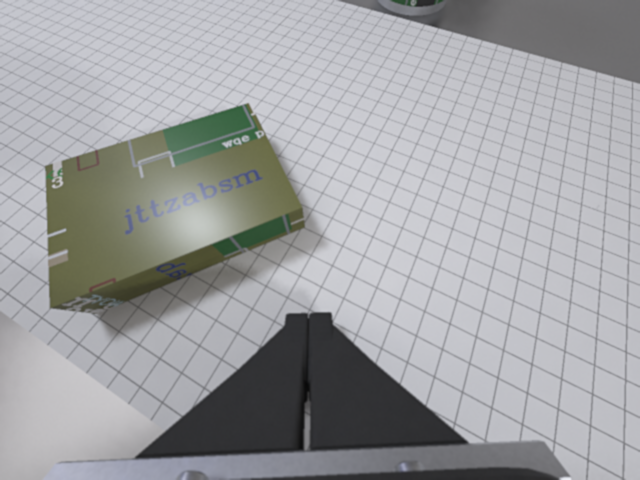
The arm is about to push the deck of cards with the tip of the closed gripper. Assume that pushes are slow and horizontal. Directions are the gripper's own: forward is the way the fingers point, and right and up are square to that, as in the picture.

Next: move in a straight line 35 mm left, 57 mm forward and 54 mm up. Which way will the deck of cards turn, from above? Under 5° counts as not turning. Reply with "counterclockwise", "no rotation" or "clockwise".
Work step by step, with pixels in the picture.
The push goes from [309, 321] to [234, 155].
In the picture, it goes mostly up.
The center of mass is at [180, 197]. Projected to the push's height, it's at [184, 202].
The push's line passes right of the center of mass.
Pushing up, right of the center of mass, turns it counterclockwise.
Answer: counterclockwise

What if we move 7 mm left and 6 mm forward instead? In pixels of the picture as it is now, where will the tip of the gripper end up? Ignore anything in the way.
[292, 310]

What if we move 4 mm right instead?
[319, 321]

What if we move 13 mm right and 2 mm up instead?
[344, 316]

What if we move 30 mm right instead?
[392, 318]
